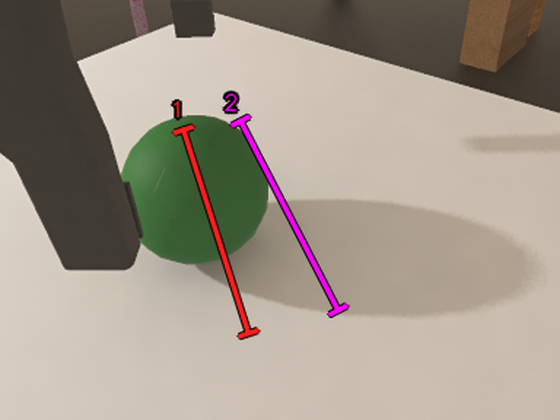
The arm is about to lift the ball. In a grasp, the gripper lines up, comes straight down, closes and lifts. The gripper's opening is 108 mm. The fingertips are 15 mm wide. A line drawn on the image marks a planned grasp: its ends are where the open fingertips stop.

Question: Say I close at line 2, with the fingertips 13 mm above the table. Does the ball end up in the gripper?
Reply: No.
